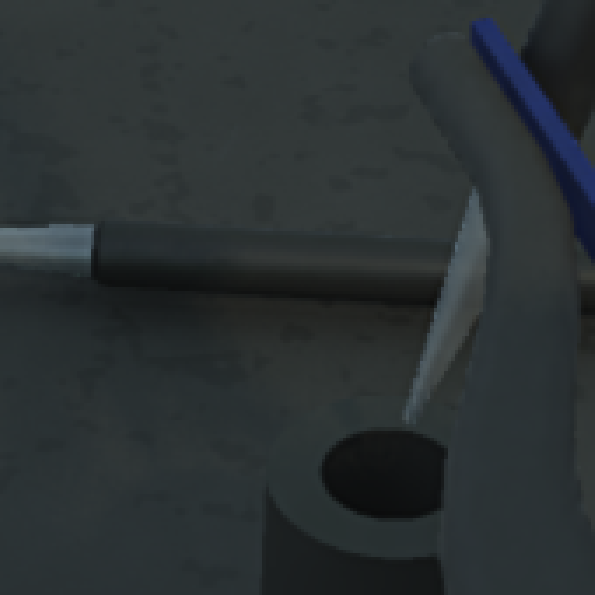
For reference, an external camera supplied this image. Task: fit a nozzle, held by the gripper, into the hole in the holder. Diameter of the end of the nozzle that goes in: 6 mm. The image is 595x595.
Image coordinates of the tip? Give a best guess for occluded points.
(409, 420)

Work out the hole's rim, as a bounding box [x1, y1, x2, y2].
[320, 428, 461, 520]

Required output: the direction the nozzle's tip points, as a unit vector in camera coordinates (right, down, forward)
[-0.36, 0.81, 0.47]

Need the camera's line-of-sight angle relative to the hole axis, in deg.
50

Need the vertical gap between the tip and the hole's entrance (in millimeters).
6.3

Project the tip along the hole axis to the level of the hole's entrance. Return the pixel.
(405, 474)

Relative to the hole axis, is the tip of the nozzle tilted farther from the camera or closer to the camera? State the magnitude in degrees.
7° closer

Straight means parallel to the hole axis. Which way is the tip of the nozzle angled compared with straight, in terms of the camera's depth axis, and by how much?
Toward the camera, 7°

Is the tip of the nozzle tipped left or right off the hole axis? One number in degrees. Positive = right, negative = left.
-16

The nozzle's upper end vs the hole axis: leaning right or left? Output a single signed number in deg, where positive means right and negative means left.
+16
